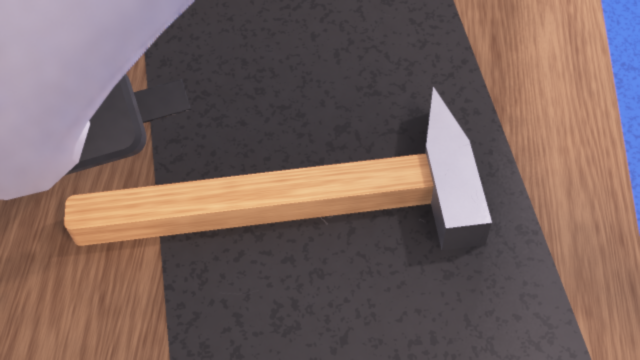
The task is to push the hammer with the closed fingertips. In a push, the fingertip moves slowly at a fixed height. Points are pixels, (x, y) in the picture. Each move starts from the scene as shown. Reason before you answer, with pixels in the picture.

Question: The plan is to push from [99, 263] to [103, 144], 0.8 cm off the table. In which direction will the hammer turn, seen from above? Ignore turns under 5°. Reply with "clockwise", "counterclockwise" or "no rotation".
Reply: Center of mass: [426, 180]
Looking along the push, its line passes 19.0 cm left of the center of mass.
Pushing on the left turns it clockwise.
Answer: clockwise

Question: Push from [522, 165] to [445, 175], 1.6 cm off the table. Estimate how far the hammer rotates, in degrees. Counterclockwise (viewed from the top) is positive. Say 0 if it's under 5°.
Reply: Center of mass: [426, 180]
The line of the push goes through the center of mass.
That leaves almost no lever to turn it.
Answer: 0

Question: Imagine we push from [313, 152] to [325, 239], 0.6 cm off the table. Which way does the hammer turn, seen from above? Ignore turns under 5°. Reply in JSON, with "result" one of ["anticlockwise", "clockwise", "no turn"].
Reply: Center of mass: [426, 180]
Looking along the push, its line passes 6.3 cm right of the center of mass.
Pushing on the right turns it counterclockwise.
Answer: {"result": "anticlockwise"}
